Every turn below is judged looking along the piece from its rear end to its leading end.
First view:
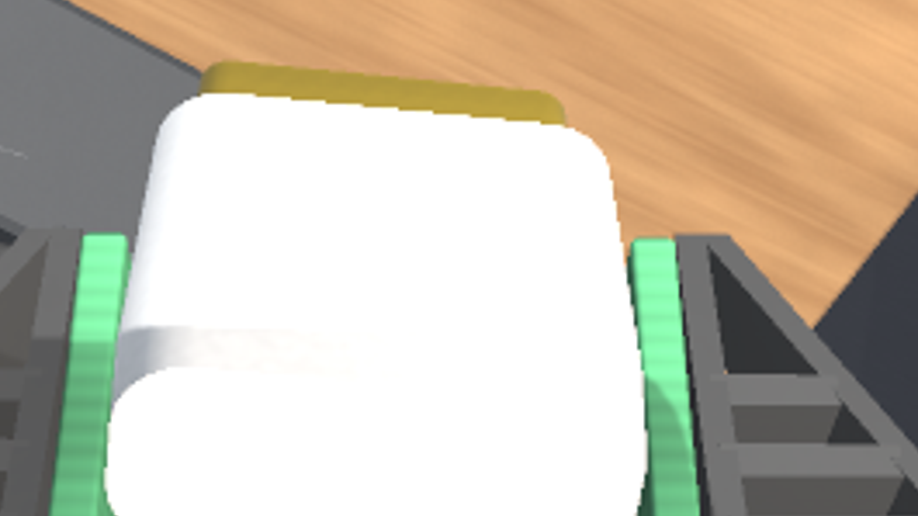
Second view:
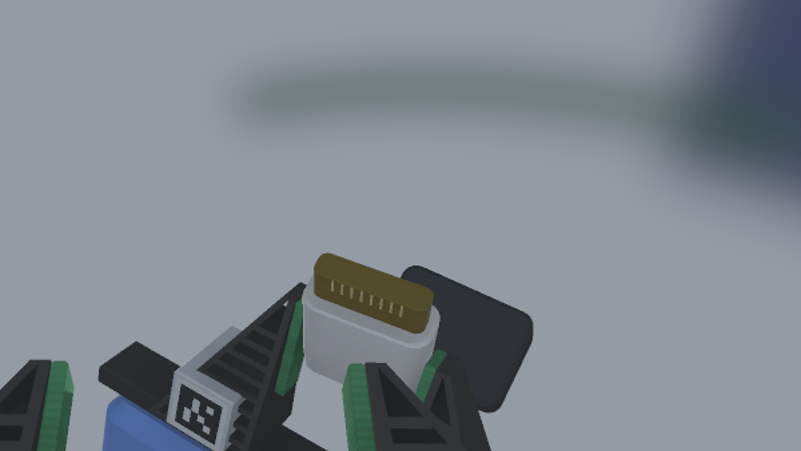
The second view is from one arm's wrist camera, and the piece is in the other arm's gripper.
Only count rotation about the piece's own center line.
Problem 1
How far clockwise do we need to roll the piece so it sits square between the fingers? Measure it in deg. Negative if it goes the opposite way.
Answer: -6
